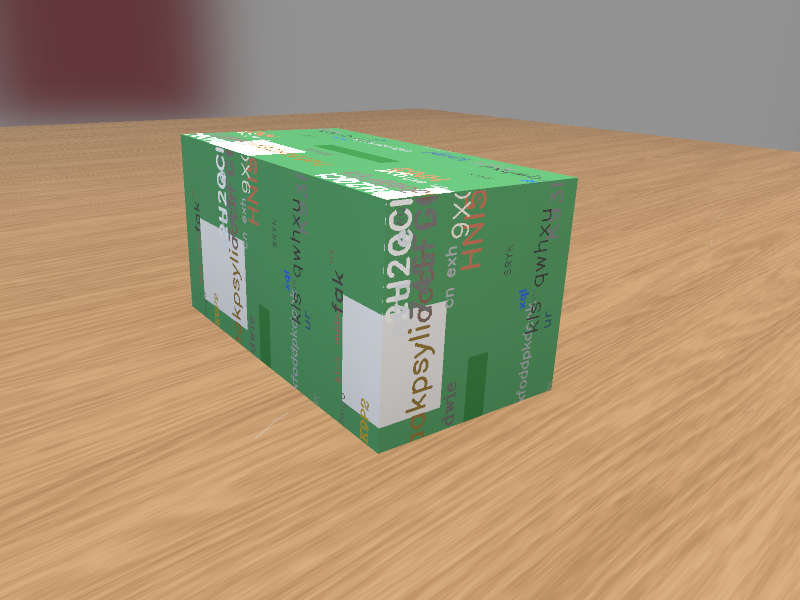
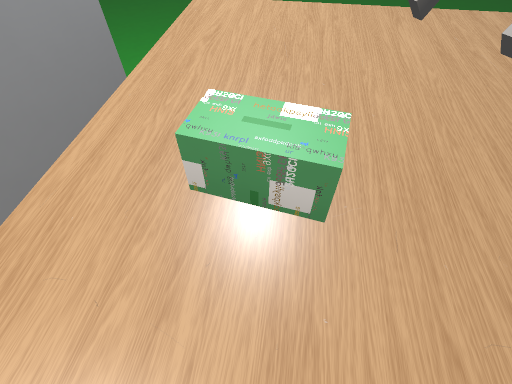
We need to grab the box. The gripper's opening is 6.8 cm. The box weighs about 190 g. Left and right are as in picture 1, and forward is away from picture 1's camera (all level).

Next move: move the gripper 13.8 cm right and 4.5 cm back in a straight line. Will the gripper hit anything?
No
